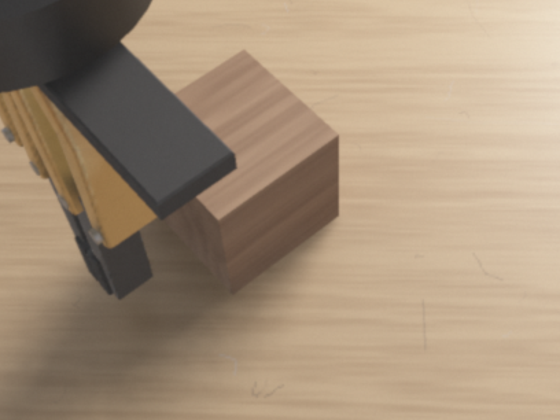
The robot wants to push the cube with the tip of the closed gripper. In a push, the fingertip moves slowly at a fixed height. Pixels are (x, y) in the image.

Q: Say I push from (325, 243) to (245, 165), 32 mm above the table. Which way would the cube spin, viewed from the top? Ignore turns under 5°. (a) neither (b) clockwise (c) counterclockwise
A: a
